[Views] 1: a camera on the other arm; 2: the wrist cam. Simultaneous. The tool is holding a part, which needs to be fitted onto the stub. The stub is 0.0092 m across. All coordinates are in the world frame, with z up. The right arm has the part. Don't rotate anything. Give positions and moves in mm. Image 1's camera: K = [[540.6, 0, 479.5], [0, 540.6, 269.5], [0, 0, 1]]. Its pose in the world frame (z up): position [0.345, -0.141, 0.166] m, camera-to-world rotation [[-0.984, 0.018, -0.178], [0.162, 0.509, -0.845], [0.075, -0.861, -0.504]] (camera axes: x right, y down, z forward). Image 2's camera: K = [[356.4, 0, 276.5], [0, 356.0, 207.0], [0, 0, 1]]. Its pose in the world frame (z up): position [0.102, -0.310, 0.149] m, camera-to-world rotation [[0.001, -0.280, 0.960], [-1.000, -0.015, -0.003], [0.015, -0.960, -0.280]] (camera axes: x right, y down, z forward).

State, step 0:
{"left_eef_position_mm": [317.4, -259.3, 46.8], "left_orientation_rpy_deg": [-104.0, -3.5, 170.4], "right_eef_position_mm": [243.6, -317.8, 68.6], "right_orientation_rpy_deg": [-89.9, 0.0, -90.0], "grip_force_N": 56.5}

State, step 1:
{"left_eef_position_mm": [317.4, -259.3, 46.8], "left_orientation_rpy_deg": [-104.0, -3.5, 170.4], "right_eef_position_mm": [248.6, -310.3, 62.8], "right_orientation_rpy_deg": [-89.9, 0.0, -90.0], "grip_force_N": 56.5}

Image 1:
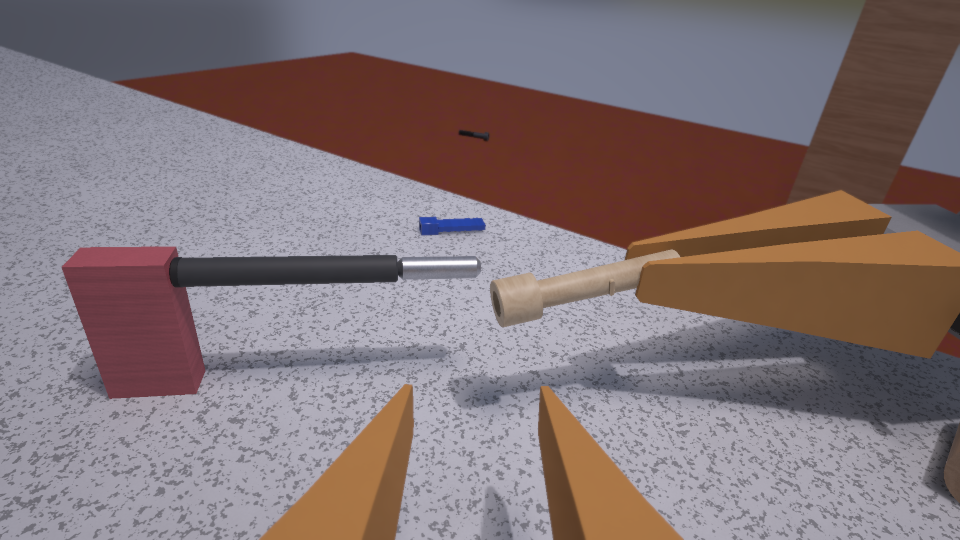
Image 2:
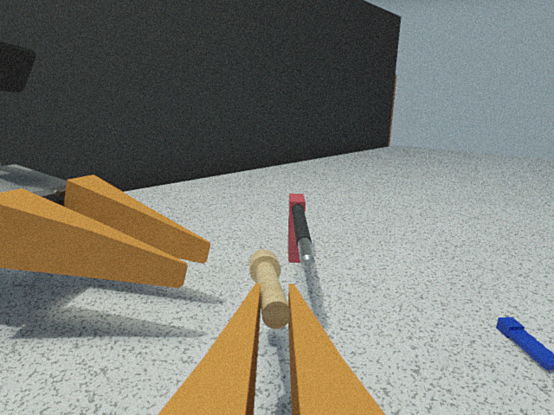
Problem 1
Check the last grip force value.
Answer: 56.5 N
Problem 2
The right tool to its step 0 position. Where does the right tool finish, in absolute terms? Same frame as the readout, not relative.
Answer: [243.6, -317.8, 68.6]
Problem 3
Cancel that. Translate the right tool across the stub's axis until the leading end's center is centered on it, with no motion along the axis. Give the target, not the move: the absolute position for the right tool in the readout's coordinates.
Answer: [248.6, -337.8, 62.7]
